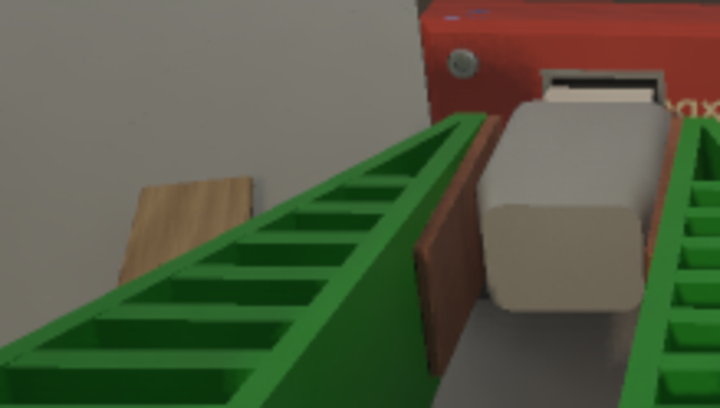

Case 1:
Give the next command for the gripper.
It's lined up and straight, so guide it straight in.

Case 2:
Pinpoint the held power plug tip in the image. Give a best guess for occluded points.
(603, 130)

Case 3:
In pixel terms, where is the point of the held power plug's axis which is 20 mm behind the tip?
(584, 191)

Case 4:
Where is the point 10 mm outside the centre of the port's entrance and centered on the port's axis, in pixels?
(597, 150)

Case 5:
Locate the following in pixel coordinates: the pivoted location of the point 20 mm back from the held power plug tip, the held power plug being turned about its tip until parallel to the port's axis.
(584, 193)

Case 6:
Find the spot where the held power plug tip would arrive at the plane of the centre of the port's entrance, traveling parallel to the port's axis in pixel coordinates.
(606, 122)
